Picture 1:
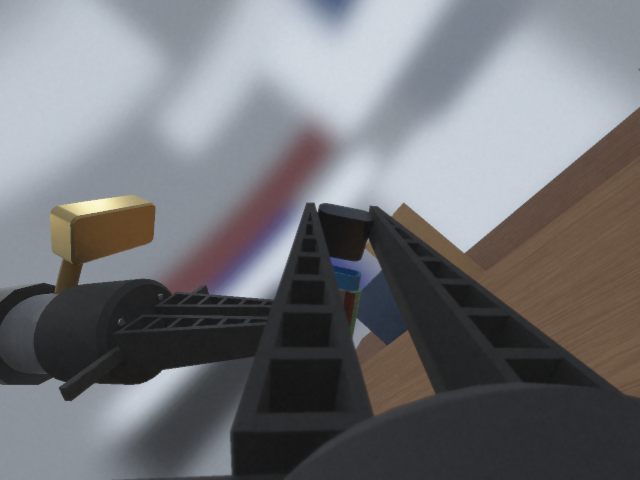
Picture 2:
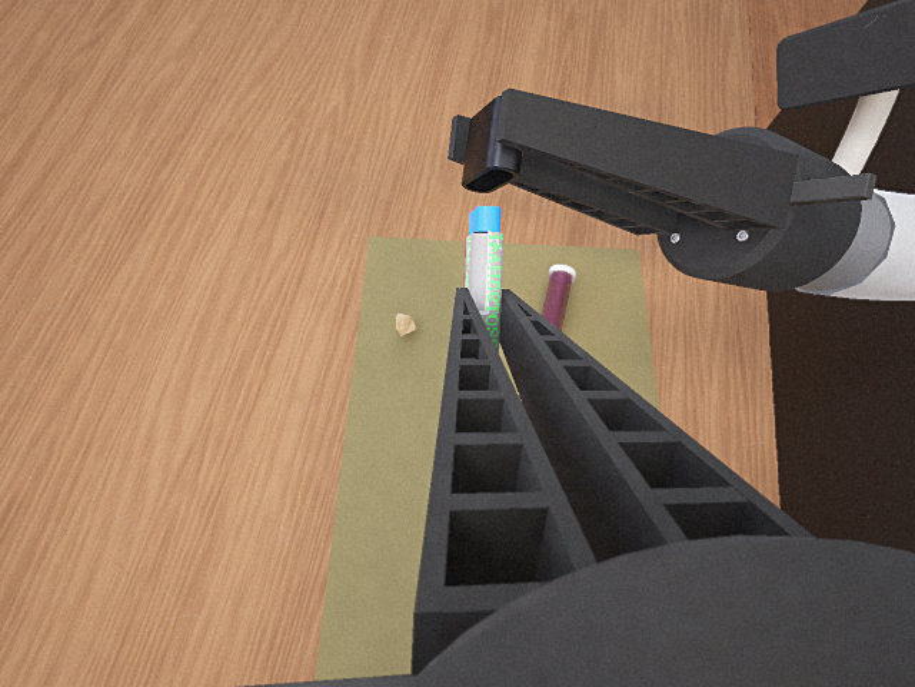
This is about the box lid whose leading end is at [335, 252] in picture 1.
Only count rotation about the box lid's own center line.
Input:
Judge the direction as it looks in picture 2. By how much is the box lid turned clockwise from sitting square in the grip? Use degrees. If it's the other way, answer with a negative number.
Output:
-5.4
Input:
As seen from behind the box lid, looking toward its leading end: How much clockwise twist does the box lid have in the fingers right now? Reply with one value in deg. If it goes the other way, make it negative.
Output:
+5.4
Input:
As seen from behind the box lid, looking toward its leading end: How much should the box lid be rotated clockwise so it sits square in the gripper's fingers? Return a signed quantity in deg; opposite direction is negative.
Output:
-5.4
